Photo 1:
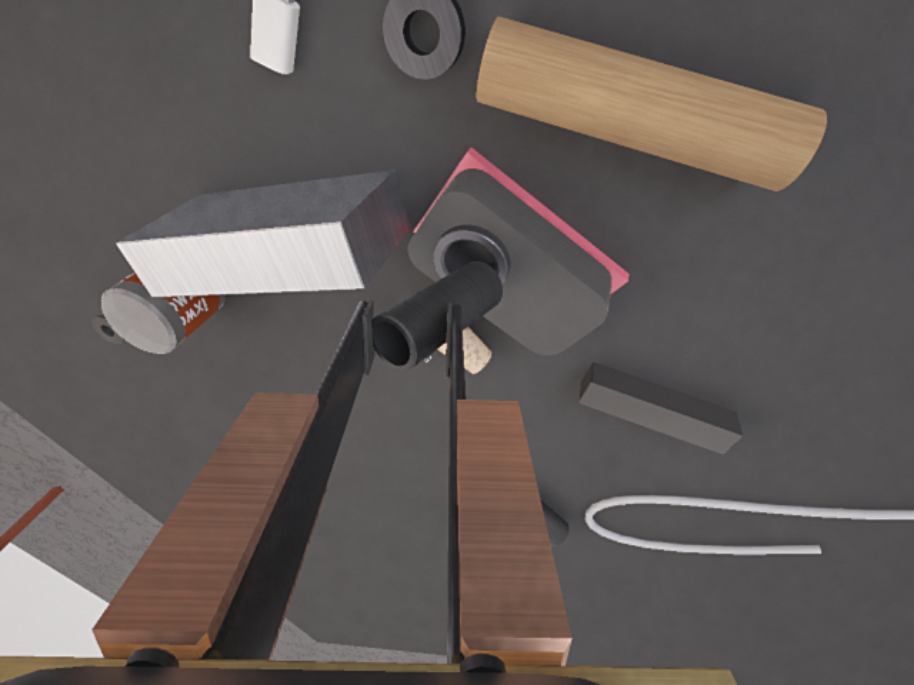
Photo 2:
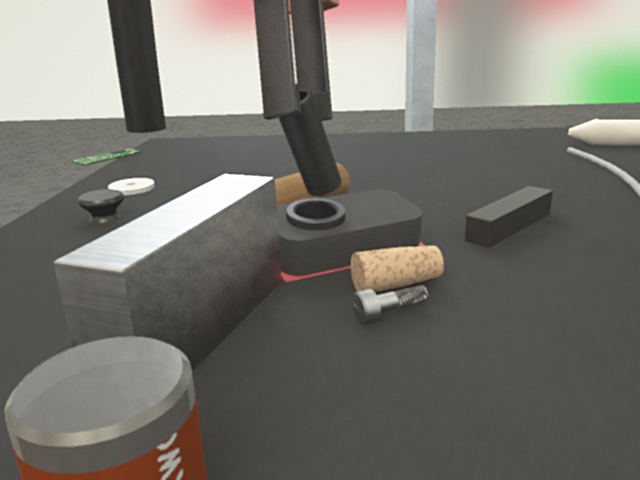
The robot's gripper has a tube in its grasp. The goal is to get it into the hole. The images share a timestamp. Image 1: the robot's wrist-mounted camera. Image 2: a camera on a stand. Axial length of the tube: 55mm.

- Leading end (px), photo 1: (480, 285)
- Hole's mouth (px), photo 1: (469, 265)
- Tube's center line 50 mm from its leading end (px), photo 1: (400, 338)
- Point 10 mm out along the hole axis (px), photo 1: (462, 279)
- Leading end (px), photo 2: (324, 185)
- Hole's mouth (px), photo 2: (315, 209)
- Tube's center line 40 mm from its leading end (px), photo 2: (301, 123)
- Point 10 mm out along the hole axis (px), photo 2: (315, 193)
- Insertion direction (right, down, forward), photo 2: [-0.01, 0.89, 0.46]
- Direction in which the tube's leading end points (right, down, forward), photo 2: [0.30, 0.77, 0.57]
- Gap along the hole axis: 11.9 mm
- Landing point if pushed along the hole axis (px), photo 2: (324, 204)
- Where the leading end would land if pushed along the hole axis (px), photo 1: (488, 269)
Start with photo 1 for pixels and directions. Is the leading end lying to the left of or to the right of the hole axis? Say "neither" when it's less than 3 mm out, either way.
Right
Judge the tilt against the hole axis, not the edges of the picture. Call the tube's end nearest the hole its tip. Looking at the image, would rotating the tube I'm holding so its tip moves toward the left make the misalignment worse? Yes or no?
No
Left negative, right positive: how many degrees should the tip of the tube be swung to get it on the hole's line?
-20.0°
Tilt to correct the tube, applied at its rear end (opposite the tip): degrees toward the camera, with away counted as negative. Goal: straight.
-3.7°
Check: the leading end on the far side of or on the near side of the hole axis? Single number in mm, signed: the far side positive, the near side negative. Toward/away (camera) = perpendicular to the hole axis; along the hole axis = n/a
-3.0
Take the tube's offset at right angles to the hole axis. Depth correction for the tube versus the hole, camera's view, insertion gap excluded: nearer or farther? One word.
farther
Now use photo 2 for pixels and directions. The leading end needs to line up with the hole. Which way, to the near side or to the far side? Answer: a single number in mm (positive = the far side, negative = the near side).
-7.3
